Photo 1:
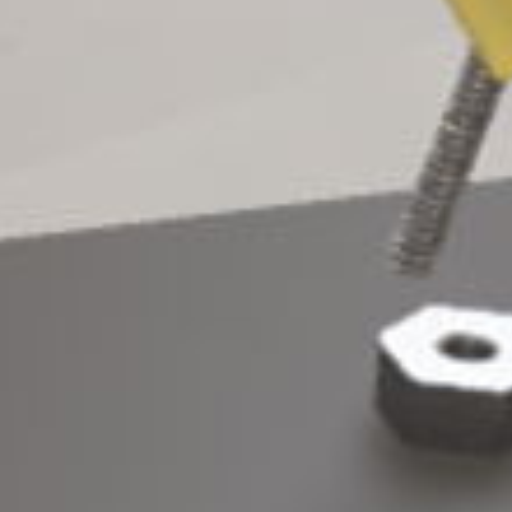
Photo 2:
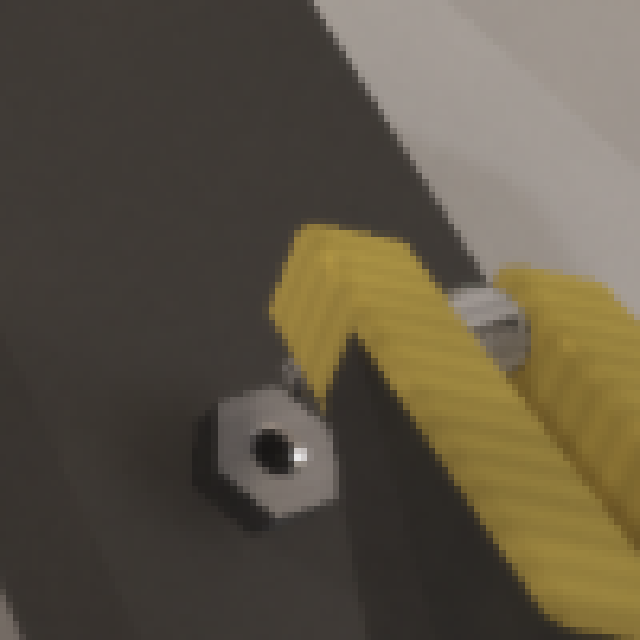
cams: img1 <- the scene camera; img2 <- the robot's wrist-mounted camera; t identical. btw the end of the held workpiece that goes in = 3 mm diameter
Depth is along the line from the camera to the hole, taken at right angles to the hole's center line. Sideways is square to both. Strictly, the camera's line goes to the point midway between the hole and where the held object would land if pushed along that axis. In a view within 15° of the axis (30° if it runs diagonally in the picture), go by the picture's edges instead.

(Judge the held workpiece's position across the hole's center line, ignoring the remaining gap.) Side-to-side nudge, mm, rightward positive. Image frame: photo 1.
4.0 mm
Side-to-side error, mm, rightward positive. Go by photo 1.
-4.0 mm
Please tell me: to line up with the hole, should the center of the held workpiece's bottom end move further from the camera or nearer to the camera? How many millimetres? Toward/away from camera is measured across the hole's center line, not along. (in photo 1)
0.0 mm
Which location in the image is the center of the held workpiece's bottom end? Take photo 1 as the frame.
(407, 268)
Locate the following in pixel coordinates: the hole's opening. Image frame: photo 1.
(466, 347)
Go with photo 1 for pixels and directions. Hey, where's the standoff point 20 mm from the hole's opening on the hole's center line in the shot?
(499, 39)
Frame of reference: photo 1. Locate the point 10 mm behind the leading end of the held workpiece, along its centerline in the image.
(464, 124)
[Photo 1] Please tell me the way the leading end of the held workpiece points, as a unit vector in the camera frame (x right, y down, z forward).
[-0.30, 0.80, 0.52]
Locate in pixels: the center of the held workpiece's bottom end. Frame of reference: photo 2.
(300, 377)
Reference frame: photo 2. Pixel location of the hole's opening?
(276, 449)
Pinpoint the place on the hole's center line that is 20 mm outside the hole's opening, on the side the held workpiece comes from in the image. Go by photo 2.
(406, 353)
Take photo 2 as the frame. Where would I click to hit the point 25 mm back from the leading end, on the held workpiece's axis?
(481, 331)
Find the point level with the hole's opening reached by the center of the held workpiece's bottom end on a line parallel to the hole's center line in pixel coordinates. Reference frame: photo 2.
(273, 400)
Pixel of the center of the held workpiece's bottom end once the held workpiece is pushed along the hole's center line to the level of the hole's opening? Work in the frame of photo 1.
(400, 341)
